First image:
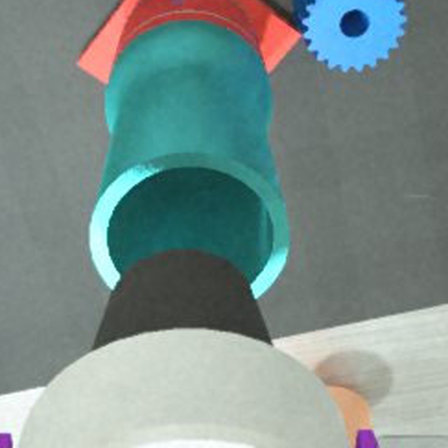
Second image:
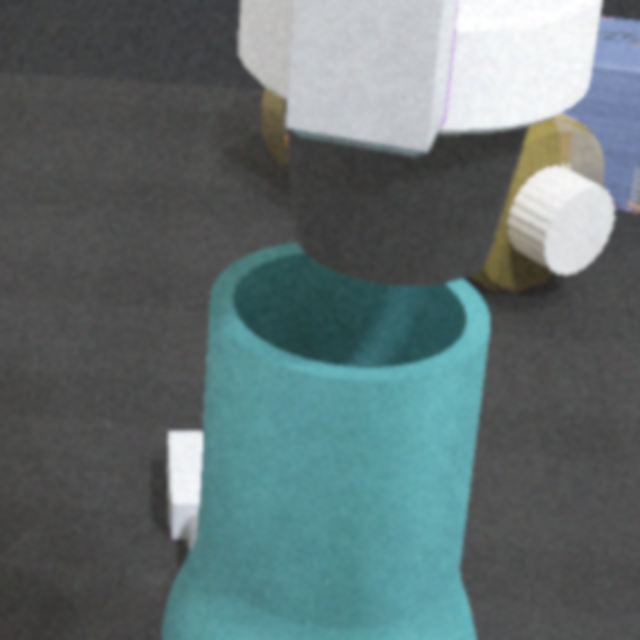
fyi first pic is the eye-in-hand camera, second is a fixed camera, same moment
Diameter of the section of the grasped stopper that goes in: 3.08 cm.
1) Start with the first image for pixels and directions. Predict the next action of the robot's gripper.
Shift the grasped stopper 0.14 cm right and 0.49 cm towards the camera. Then guide it straight in.
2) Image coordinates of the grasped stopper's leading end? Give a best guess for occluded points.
(182, 309)
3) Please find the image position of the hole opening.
(190, 239)
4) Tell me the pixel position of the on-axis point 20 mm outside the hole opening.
(190, 324)
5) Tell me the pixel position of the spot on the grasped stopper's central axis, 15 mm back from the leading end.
(183, 388)
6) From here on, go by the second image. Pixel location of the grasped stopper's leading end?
(391, 240)
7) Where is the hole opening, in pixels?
(349, 306)
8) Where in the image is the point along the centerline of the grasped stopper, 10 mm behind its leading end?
(399, 170)
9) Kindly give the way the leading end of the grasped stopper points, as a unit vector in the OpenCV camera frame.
[-0.03, 0.92, 0.39]
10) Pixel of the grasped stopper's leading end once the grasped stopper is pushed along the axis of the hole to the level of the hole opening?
(383, 318)
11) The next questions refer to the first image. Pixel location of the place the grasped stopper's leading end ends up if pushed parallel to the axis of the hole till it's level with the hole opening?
(182, 261)
